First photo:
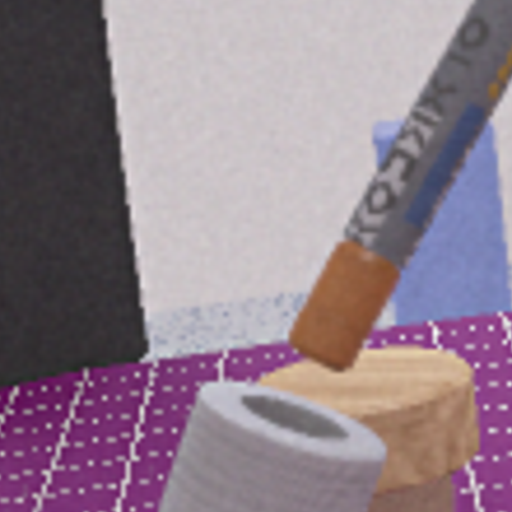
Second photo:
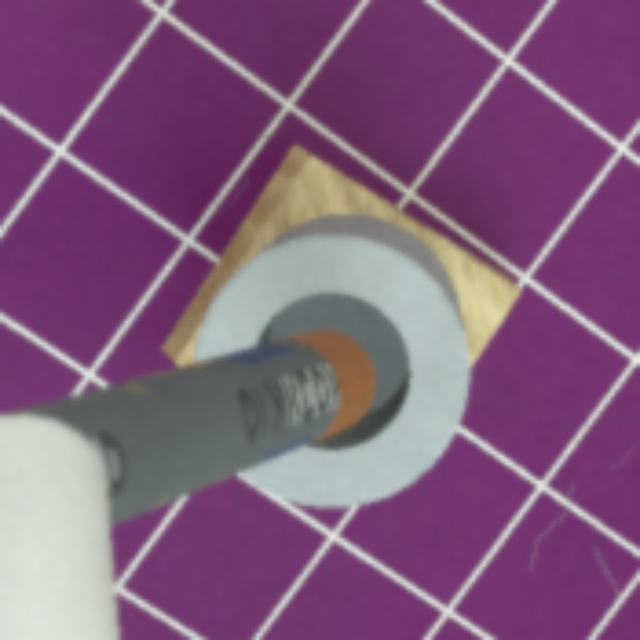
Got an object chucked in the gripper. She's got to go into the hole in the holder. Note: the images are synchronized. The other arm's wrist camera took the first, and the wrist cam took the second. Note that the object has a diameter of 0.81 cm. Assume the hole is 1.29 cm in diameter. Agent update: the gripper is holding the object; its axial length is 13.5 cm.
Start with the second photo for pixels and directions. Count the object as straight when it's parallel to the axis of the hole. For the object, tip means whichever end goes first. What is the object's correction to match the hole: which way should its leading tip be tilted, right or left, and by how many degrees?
Left, 11.2 degrees
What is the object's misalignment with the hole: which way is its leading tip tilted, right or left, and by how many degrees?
Right, 11.2 degrees
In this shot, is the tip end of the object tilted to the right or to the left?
It's tilted to the right.
